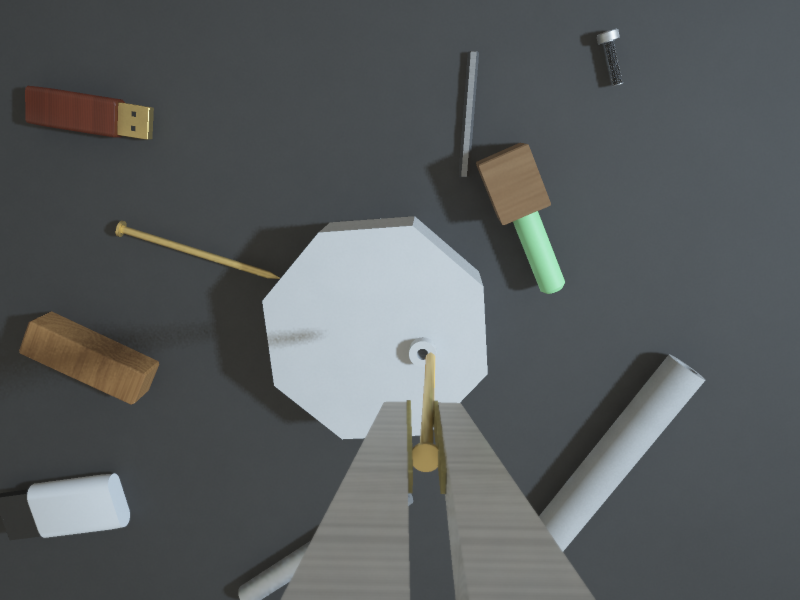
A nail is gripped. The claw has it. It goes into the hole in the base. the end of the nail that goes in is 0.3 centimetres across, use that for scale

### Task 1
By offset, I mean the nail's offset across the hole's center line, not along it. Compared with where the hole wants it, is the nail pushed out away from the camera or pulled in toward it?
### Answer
Pulled in
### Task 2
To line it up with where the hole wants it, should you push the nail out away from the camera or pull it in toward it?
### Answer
Push out
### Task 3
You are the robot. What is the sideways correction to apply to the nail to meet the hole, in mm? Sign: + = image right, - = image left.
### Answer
-2.8 mm
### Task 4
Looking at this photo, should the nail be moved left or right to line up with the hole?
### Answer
It should be moved left.
